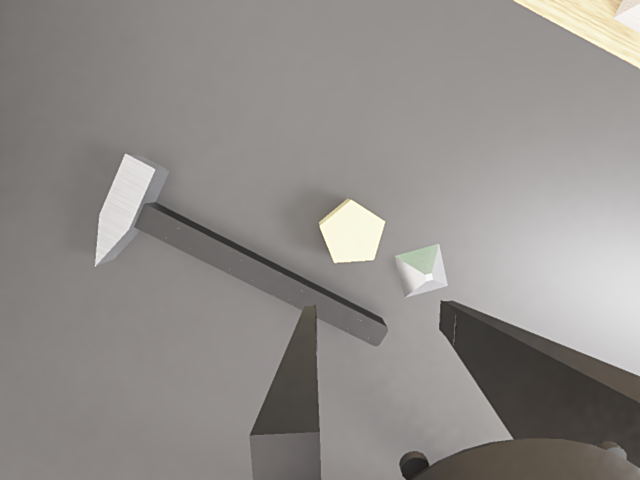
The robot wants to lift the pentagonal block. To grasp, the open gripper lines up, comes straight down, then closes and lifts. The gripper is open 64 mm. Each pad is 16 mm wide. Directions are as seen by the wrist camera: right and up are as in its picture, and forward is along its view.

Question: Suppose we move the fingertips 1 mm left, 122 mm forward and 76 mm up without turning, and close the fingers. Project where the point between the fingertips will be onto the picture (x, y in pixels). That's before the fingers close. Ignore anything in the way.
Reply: (351, 201)

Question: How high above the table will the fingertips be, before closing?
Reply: 7 mm

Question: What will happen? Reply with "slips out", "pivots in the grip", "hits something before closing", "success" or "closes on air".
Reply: slips out
